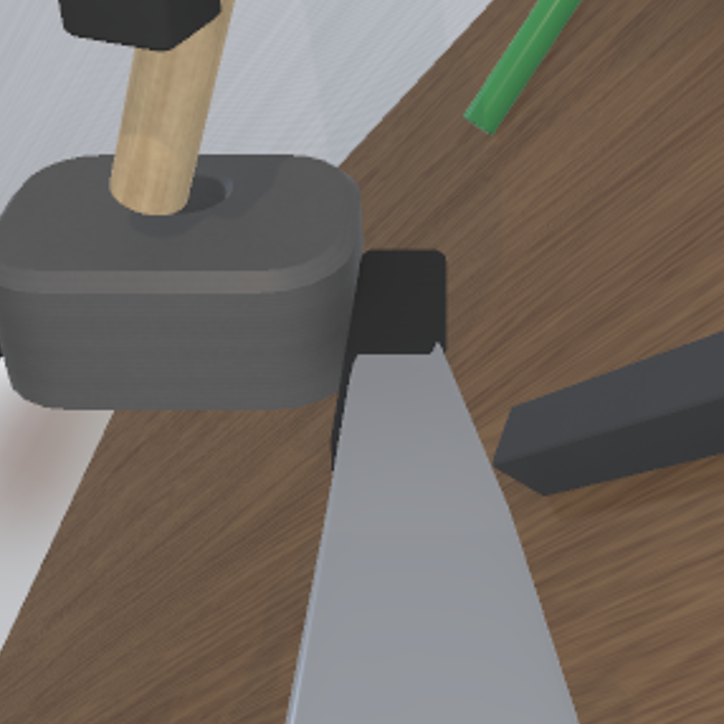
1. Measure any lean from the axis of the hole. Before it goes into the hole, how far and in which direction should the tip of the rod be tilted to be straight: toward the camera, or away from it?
10.8° toward the camera
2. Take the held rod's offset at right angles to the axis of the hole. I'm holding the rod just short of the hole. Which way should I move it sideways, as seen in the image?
Right.
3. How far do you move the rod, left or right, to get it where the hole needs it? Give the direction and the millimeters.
3 mm right
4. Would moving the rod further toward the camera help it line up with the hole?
No
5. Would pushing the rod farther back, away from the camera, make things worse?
No
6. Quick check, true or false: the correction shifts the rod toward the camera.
False
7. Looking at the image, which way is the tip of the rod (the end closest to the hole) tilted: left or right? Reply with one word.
left
